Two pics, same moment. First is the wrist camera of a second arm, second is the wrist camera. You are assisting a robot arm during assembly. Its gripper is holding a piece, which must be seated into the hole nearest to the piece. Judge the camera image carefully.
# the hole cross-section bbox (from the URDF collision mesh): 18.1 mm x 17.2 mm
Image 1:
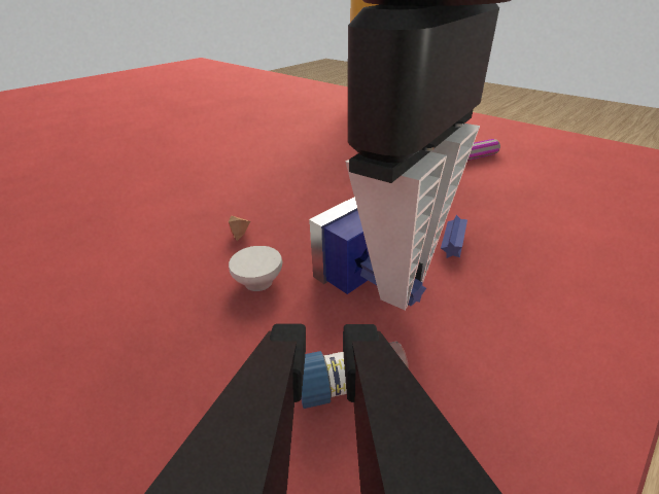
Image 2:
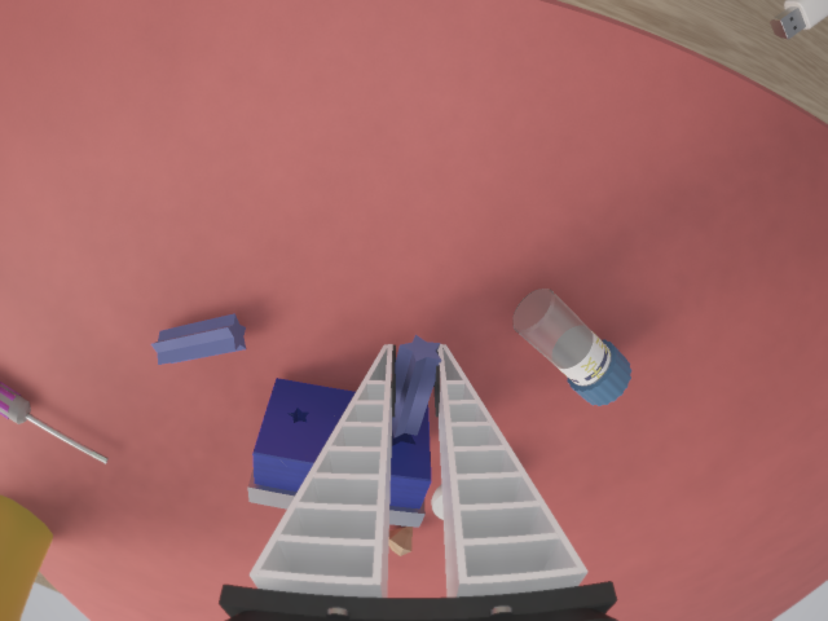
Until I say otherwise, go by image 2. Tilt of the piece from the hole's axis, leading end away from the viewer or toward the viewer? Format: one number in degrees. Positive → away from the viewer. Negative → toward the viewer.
0
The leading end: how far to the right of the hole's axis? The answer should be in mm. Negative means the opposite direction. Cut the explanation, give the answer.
+0.6
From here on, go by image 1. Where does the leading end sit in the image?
(367, 264)
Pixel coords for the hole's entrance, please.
(362, 261)
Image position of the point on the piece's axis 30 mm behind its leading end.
(405, 287)
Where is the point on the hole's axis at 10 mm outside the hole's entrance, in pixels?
(374, 268)
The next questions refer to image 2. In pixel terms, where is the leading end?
(400, 424)
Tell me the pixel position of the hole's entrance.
(397, 431)
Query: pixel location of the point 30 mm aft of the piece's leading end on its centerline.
(417, 368)
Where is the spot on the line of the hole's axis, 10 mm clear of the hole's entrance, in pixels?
(402, 414)
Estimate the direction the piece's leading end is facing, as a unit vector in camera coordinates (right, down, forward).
[-0.20, 0.82, 0.53]
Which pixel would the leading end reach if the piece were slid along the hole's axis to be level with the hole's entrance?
(398, 431)
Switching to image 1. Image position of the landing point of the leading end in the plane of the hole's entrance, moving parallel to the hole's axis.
(362, 261)
